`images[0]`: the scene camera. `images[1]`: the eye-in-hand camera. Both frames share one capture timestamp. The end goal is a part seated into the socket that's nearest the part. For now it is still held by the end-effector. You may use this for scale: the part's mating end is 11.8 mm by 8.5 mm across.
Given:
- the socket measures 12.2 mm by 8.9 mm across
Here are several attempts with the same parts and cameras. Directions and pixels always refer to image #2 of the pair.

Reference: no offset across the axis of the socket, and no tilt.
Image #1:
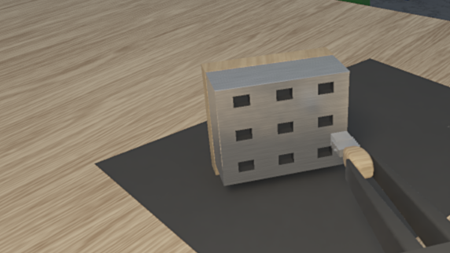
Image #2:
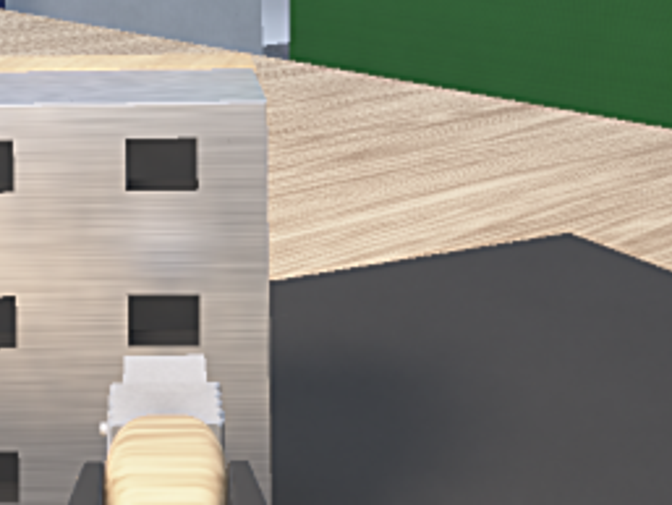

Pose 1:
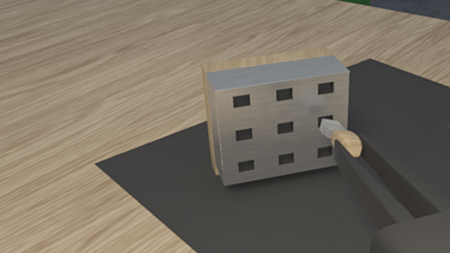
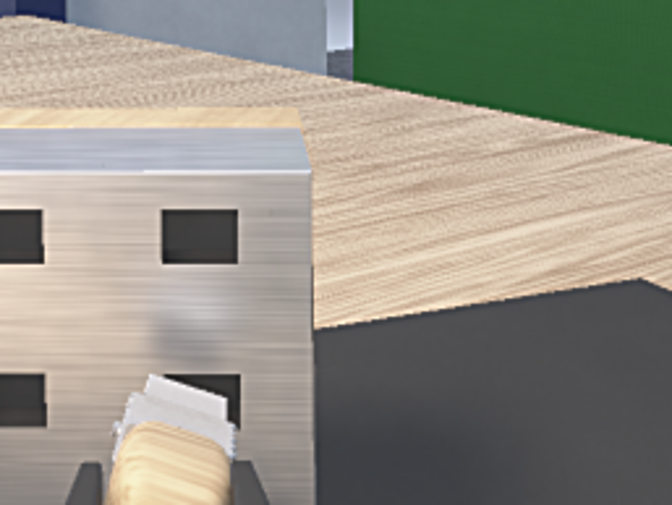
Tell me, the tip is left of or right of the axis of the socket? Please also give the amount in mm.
Left, 3.2 mm
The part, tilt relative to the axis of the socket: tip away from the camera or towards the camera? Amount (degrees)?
Away, 7°
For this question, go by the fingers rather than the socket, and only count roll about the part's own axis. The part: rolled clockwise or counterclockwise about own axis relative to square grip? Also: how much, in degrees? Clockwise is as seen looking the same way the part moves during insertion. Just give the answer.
Clockwise, 17°
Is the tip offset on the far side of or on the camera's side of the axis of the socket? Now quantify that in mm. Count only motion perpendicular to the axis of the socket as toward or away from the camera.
Camera's side, 3.7 mm

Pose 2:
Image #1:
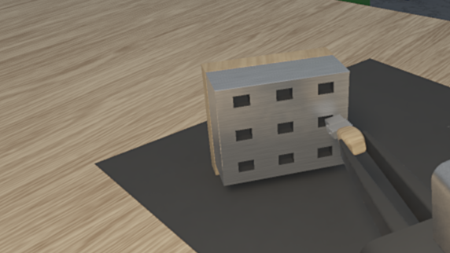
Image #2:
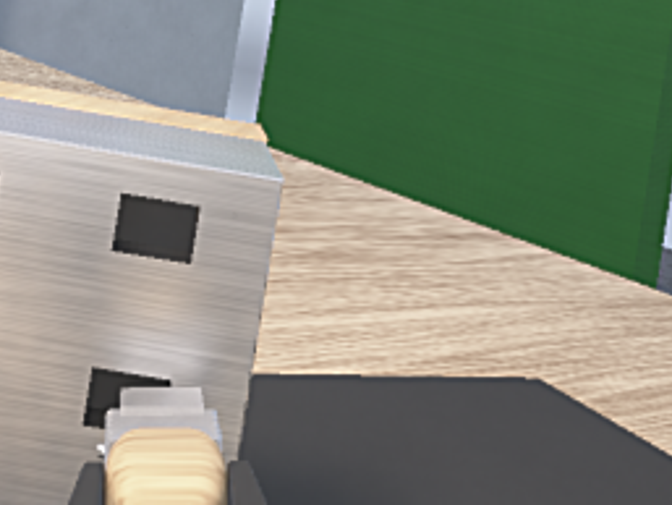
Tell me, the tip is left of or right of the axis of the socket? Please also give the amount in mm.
Right, 5.1 mm
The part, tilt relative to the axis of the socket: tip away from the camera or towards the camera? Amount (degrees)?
Away, 5°
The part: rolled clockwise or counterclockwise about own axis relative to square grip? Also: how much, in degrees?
Clockwise, 1°
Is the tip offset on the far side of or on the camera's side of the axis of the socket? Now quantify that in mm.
Far side, 1.2 mm
